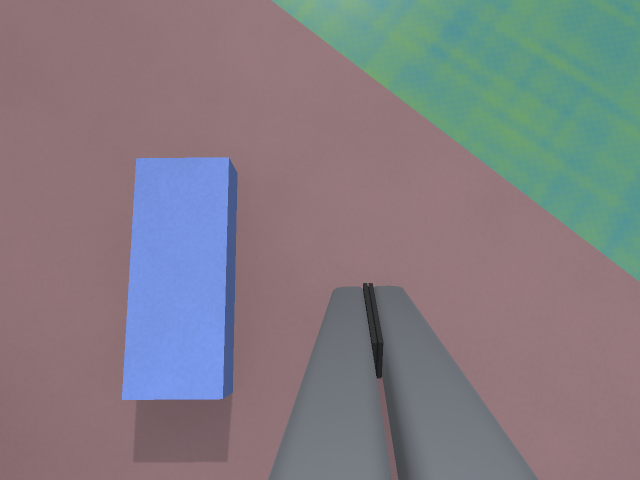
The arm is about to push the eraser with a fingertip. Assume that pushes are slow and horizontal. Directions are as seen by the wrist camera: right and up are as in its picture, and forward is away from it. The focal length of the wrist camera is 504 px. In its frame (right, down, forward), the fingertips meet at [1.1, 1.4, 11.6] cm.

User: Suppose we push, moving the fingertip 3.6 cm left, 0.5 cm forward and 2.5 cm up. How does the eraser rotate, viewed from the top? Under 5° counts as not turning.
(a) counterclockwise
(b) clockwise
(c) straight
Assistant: a
